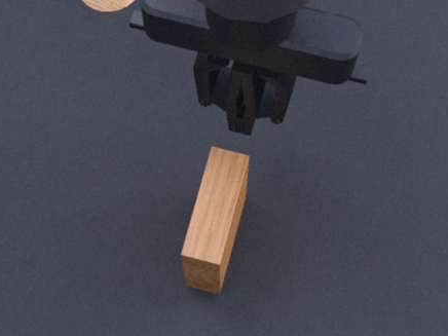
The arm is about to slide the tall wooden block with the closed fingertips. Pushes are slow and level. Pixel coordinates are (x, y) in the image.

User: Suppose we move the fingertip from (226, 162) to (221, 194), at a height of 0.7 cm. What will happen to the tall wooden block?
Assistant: It slides along with almost no turn.
